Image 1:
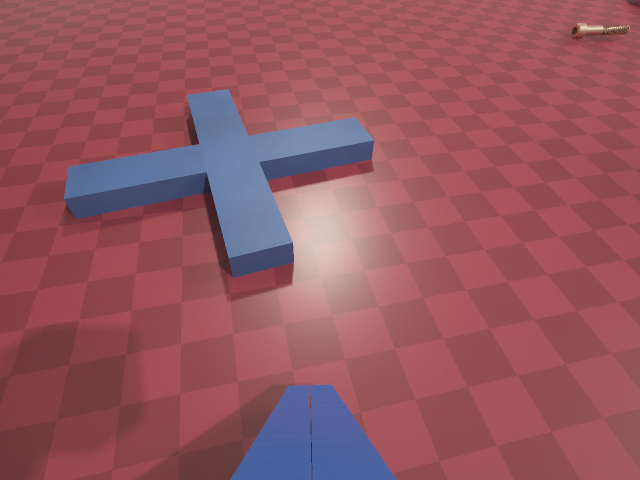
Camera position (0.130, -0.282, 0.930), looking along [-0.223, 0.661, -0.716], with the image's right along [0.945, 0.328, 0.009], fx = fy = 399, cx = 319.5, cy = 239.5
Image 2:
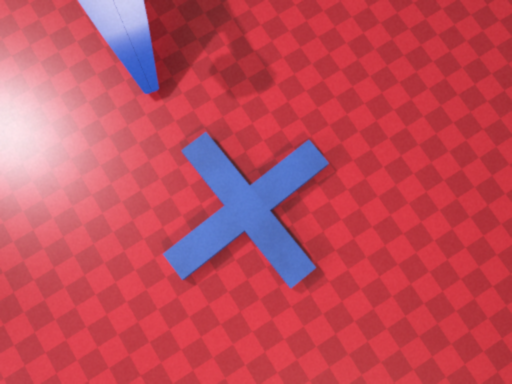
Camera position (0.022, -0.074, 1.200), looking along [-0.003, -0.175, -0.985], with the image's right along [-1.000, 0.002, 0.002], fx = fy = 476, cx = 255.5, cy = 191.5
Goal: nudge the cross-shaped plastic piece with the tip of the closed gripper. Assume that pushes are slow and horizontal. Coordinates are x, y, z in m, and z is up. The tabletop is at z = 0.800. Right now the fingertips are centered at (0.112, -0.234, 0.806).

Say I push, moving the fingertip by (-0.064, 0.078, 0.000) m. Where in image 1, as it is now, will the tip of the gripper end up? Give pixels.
(241, 201)

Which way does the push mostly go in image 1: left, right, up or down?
up

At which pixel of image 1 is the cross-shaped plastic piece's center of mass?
(230, 162)

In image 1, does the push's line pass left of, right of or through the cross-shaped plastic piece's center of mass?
Through it

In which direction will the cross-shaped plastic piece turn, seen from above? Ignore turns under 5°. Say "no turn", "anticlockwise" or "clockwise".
no turn

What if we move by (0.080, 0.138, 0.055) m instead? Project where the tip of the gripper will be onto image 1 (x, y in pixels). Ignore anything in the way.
(618, 80)
